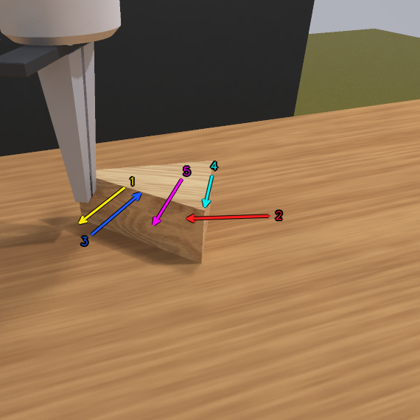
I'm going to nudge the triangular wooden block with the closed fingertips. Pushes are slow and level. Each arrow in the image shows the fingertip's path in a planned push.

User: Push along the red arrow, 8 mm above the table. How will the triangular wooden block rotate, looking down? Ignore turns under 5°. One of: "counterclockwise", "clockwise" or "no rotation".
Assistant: no rotation
